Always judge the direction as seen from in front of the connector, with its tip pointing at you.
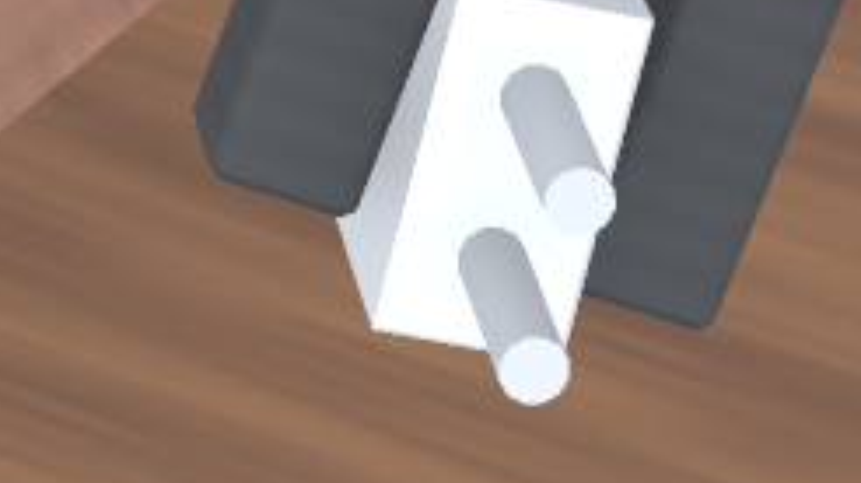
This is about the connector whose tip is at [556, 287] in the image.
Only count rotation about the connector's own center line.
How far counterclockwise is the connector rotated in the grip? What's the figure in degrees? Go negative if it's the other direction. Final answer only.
6.7
